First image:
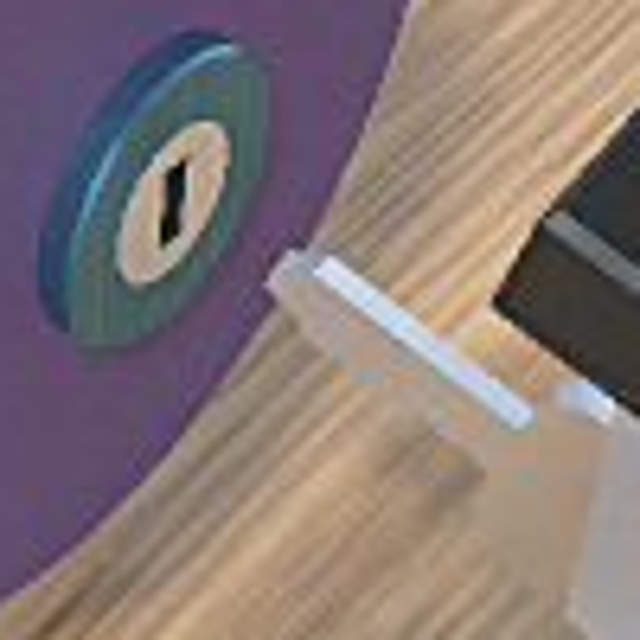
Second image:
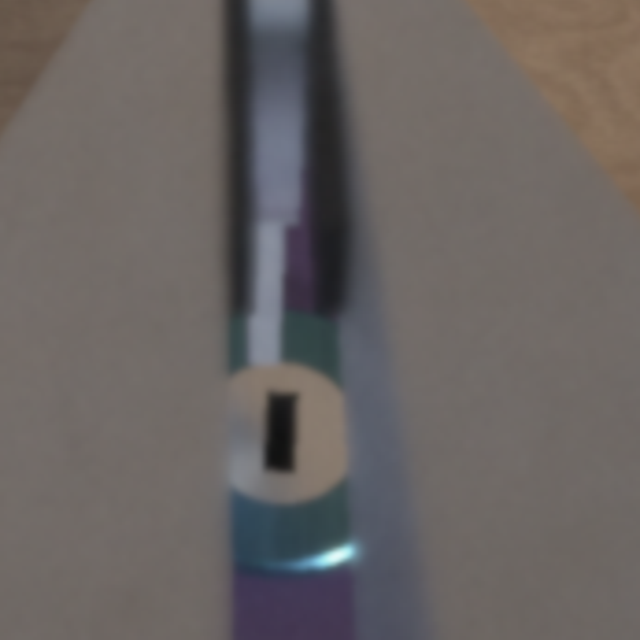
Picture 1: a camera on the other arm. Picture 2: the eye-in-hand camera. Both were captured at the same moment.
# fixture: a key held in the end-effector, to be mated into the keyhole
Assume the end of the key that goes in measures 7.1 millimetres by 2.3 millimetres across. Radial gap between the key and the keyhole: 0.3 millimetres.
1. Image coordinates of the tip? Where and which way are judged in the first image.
[277, 268]

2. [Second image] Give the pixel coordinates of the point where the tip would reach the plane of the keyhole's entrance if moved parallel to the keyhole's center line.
[254, 399]

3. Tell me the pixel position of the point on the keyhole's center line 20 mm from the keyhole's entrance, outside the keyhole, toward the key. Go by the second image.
[304, 319]

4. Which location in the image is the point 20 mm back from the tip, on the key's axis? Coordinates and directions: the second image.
[267, 170]

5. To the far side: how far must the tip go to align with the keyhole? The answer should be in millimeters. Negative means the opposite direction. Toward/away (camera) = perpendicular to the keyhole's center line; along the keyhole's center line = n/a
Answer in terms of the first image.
-3.7

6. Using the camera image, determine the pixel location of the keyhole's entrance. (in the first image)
[172, 203]

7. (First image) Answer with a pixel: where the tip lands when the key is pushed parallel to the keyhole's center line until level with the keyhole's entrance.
[189, 217]

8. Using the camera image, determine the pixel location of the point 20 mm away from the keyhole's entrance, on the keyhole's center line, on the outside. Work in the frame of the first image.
[390, 330]

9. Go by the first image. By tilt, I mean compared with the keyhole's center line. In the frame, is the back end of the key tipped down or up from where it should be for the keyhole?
down

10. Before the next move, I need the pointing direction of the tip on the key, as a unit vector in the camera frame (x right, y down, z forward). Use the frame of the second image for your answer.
[-0.02, 0.83, 0.56]

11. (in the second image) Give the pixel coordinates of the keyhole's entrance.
[280, 431]

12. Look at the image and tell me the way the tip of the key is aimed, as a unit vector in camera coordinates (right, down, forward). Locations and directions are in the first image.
[-0.78, -0.62, 0.07]

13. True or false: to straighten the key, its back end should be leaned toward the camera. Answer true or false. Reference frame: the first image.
true

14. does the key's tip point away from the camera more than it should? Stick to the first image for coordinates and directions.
no

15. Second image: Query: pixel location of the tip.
[262, 355]

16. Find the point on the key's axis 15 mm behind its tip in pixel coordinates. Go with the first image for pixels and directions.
[436, 388]

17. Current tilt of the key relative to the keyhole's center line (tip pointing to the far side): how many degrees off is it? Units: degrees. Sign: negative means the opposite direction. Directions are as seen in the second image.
-14

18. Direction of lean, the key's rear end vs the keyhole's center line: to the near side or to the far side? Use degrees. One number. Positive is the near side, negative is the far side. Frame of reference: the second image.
-14
